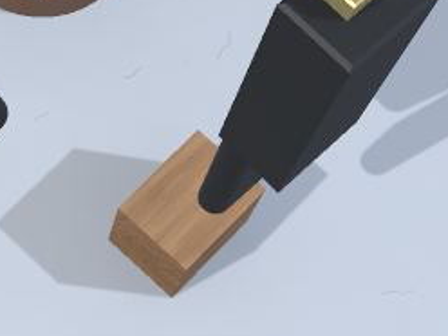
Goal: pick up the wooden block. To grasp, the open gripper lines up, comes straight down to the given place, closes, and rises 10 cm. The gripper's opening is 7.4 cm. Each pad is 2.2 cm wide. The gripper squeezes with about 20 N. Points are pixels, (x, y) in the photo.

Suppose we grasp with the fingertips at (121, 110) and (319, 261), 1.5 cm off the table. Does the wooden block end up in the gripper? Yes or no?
Yes
